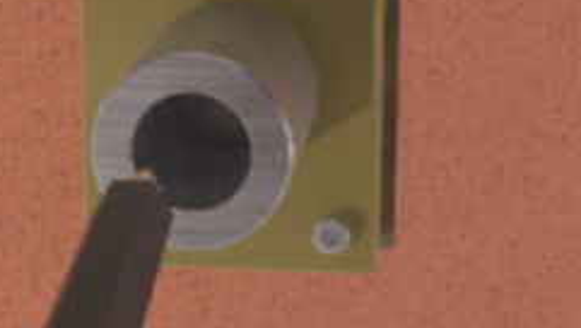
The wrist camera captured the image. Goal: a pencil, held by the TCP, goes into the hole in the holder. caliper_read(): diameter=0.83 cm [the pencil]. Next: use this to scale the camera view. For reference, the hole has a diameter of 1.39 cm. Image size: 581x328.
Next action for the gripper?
Tilt the pencil's rear end 5° left, pivoting on its leading end. Shift the pencil 3.8 mm right. Then push it straight in.
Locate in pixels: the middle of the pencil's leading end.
(147, 173)
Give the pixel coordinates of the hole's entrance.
(191, 153)
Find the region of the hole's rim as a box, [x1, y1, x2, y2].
[131, 93, 251, 211]
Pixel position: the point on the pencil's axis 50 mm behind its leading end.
(95, 320)
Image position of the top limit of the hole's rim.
(190, 93)
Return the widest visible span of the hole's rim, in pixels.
123 px
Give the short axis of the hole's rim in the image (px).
117 px
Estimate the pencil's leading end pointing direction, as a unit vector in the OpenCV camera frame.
[0.00, -0.25, 0.97]
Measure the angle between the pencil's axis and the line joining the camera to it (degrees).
15°
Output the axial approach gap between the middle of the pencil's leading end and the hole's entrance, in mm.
7.2 mm
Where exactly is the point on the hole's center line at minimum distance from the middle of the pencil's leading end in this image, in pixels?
(181, 168)
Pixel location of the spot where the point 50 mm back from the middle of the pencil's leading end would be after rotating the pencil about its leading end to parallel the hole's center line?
(48, 317)
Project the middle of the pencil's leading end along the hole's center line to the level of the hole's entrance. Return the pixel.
(158, 157)
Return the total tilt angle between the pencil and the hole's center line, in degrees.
5°
